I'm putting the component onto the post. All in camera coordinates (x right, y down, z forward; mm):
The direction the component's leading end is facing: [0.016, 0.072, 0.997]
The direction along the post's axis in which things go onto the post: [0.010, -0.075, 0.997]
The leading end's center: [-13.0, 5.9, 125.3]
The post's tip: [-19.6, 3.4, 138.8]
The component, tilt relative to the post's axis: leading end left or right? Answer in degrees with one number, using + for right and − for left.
0
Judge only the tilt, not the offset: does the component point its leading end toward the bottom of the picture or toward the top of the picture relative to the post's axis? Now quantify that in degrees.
8 degrees down
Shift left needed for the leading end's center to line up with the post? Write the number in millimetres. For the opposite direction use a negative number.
6.7
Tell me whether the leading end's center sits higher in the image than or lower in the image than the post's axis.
lower
